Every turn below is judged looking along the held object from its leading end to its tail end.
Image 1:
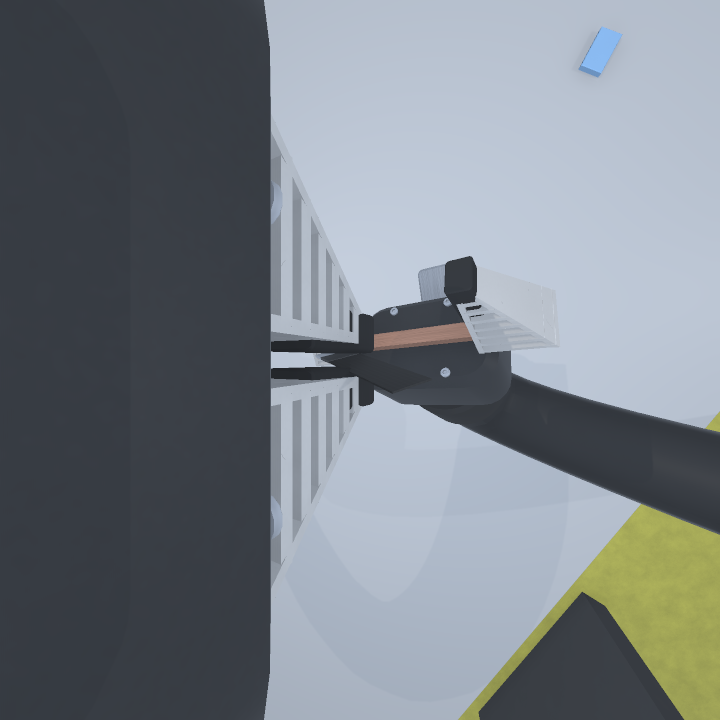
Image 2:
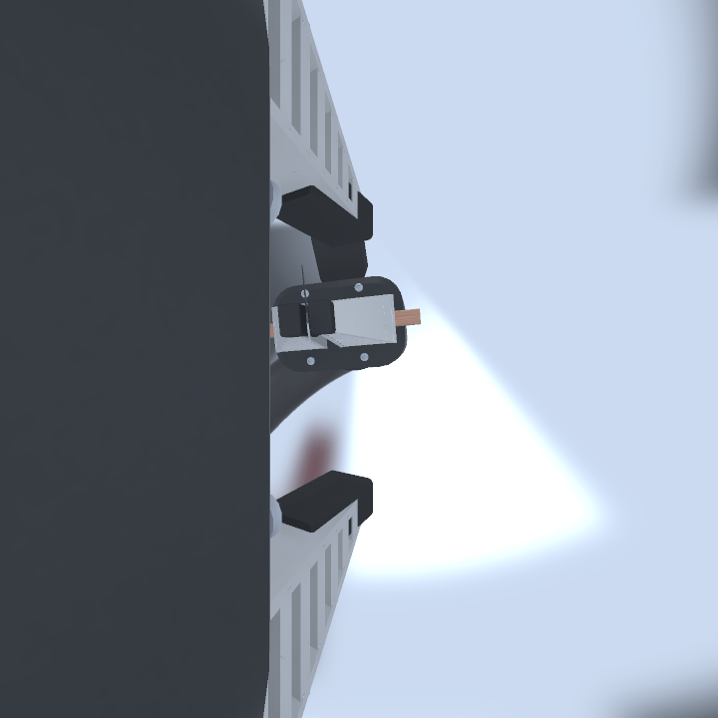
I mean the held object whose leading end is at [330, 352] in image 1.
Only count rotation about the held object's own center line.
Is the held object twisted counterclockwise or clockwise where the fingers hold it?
clockwise
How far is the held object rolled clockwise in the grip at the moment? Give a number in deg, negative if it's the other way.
14
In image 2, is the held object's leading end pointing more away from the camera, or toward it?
toward
